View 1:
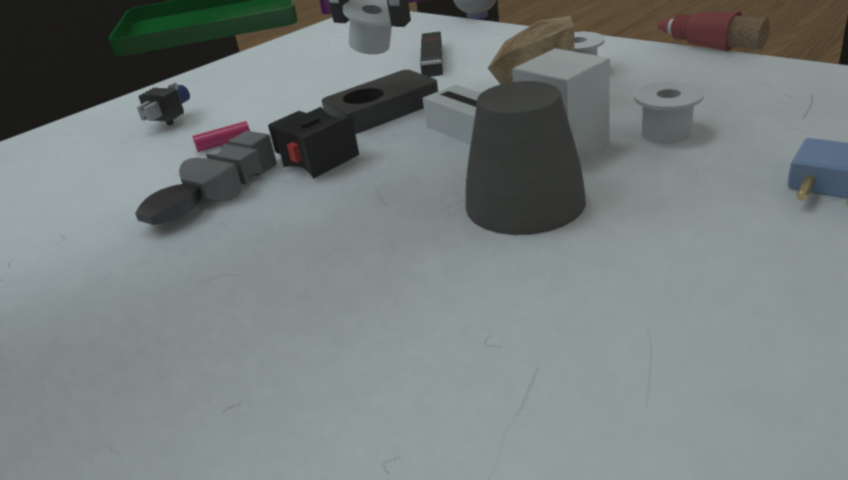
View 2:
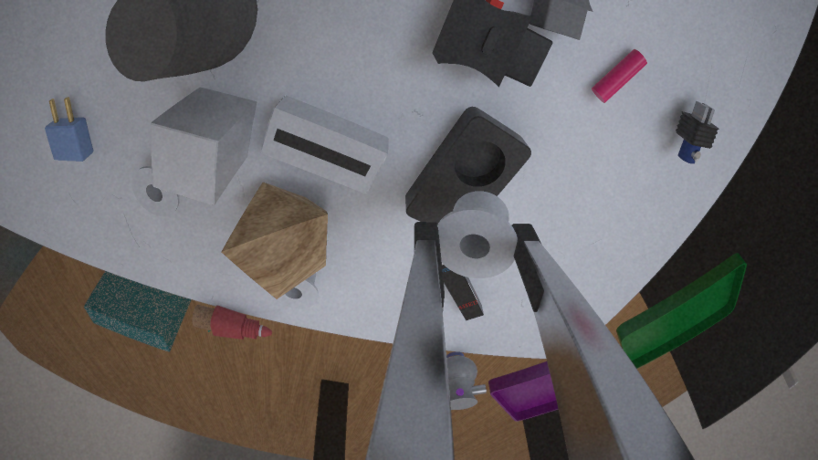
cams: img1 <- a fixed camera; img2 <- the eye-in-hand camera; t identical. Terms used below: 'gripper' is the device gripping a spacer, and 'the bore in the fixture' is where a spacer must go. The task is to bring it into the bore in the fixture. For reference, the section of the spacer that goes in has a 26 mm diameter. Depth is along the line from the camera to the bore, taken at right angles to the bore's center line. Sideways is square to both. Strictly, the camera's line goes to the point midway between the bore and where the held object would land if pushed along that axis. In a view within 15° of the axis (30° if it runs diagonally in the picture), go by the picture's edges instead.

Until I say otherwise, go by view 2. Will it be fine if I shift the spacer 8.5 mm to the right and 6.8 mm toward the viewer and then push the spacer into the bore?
Not yet. Swing the spacer's rear end 15° to the right and 11° away from the viewer, pivoting on its leading end. Then make that move, and push it straight in.
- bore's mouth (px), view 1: (363, 95)
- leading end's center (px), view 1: (369, 44)
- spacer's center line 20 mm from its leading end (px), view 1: (371, 14)
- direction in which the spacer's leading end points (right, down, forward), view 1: [-0.13, 0.73, 0.67]
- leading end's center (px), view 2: (480, 215)
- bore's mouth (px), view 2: (480, 164)
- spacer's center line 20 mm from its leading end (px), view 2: (475, 242)
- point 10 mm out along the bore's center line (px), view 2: (484, 174)
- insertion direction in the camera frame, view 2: [-0.04, -0.64, 0.77]
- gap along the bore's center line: 30.7 mm
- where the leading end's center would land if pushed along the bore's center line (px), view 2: (469, 180)
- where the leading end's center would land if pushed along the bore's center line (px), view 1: (377, 90)
